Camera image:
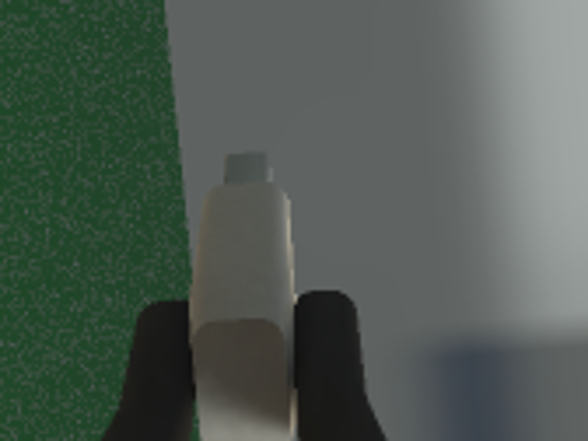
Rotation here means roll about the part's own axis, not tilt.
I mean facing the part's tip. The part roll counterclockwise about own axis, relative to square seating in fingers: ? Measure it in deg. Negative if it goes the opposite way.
0.0
